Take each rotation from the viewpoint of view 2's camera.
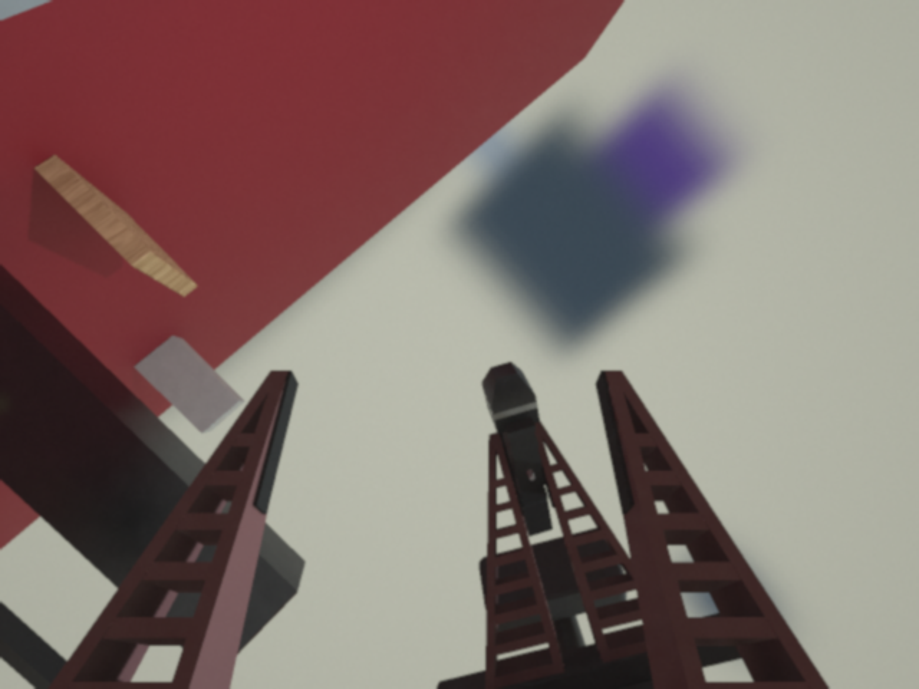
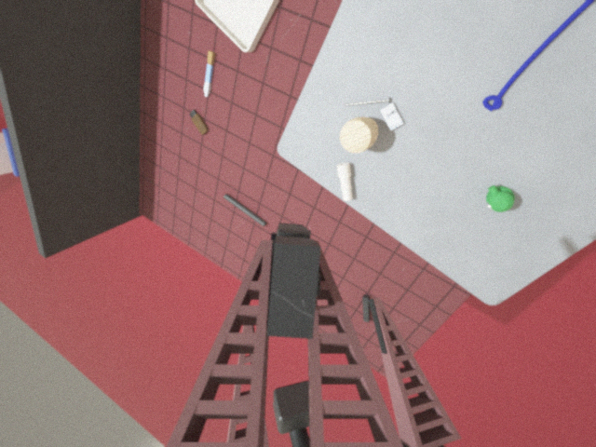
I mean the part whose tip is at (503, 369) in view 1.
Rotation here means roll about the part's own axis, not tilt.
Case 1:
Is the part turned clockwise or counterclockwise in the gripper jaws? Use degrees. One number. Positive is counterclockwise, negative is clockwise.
-5
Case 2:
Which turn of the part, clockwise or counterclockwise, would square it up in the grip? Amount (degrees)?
5° counterclockwise
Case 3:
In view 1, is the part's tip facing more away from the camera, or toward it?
toward
